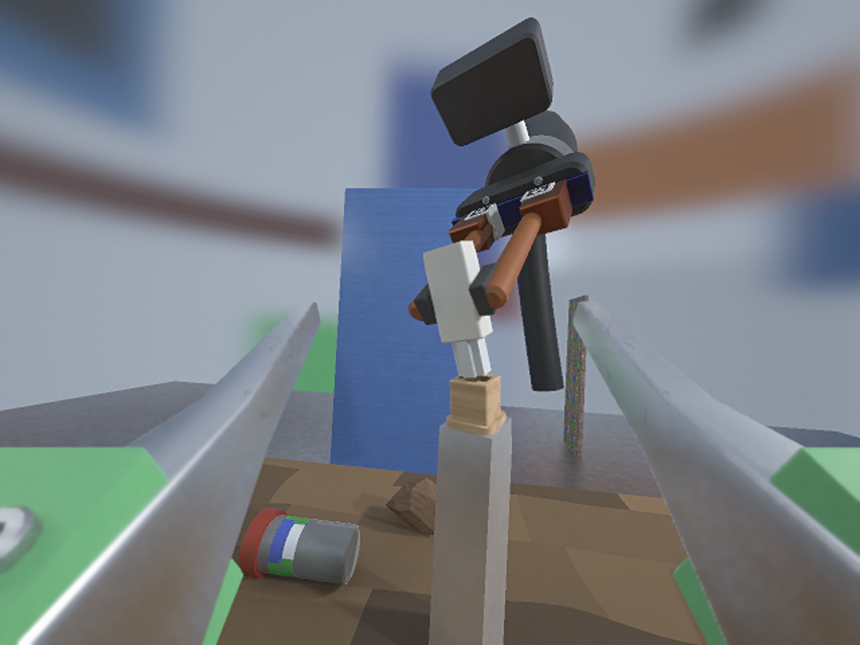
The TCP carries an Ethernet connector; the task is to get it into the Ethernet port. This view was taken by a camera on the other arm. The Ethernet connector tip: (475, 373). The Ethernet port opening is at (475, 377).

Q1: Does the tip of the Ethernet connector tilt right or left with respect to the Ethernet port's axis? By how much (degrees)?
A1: Right, 11°

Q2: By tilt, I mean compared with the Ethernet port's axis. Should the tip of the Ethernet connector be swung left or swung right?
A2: It should be swung left.

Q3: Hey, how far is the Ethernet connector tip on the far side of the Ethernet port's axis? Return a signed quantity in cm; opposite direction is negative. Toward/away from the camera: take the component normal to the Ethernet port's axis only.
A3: 0.0

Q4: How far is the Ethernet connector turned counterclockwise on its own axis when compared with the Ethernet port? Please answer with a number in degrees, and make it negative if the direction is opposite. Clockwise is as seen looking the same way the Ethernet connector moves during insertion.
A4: 0
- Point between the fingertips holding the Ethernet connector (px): (451, 307)
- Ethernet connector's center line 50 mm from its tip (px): (448, 251)
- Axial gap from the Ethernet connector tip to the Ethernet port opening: 0.2 cm
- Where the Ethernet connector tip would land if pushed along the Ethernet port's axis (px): (475, 377)
